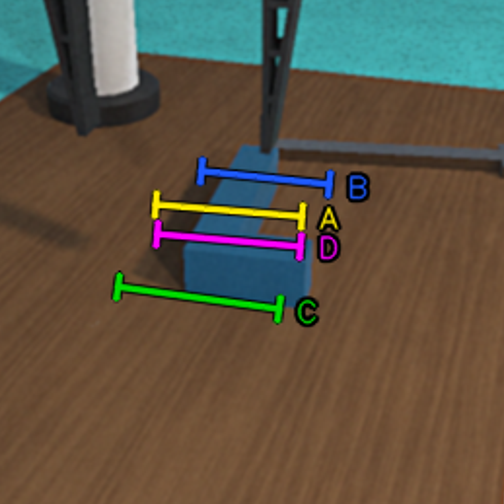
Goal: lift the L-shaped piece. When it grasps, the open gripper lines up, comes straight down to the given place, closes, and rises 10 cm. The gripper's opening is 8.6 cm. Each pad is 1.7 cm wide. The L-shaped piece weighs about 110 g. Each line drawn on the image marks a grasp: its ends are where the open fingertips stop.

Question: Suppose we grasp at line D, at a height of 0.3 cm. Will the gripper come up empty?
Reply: No
